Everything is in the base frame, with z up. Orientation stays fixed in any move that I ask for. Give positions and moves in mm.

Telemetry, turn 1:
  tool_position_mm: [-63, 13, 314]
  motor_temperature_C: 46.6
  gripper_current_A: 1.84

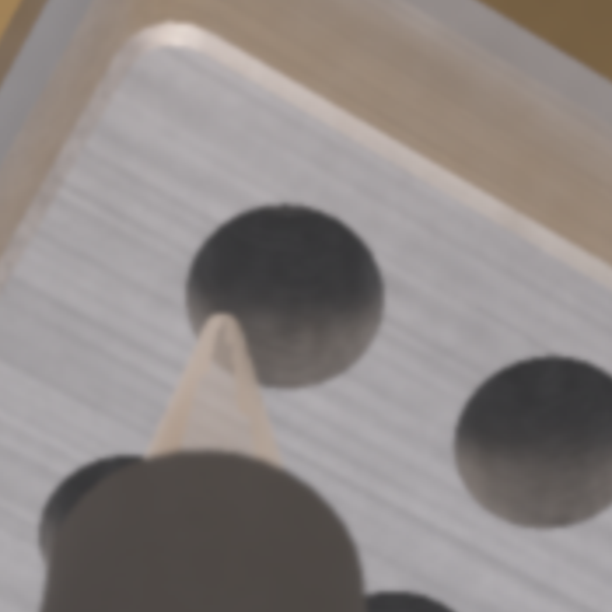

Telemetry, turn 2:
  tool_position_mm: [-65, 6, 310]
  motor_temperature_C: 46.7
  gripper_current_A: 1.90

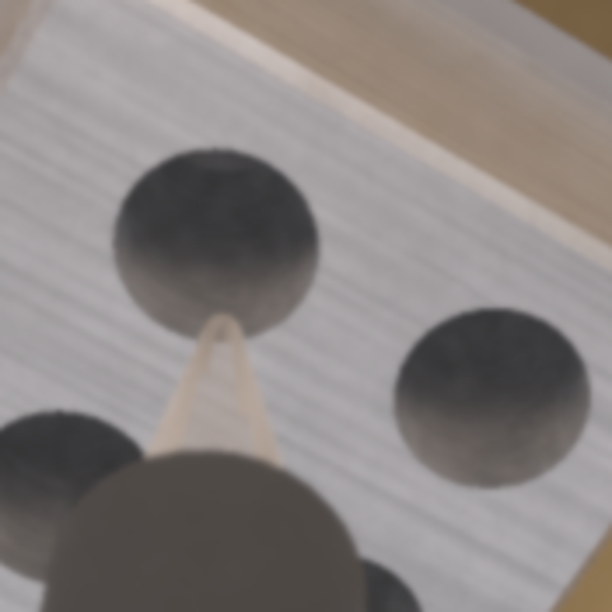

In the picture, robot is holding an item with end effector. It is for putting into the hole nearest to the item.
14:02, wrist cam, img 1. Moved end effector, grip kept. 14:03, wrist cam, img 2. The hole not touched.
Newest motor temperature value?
46.7 C
